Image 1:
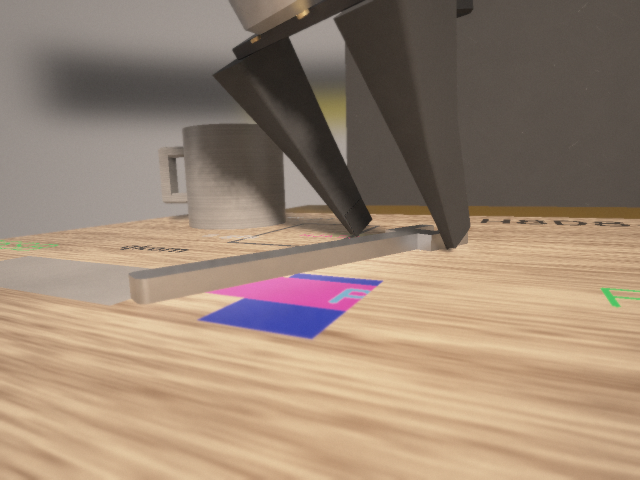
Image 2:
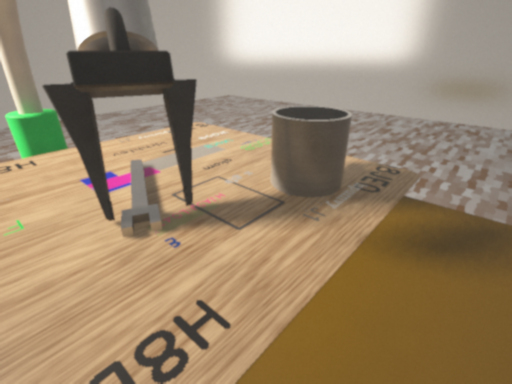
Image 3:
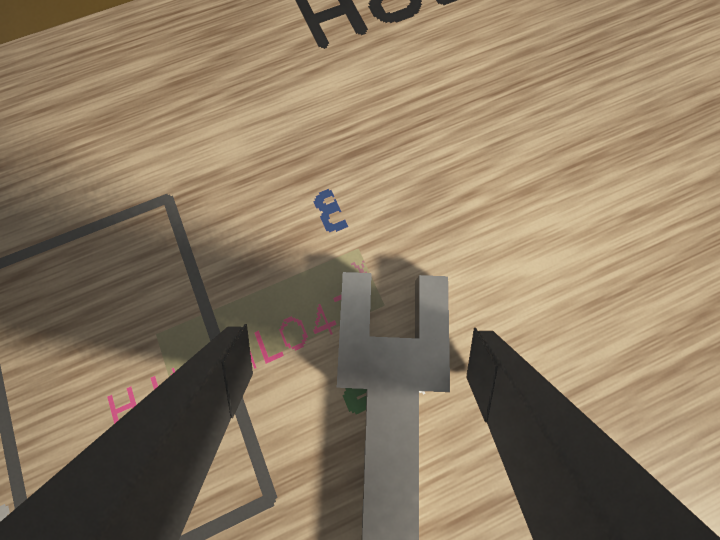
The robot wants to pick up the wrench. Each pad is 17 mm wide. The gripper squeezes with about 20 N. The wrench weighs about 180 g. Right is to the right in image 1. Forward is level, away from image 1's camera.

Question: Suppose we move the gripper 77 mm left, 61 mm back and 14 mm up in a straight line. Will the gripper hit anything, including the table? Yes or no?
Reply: No
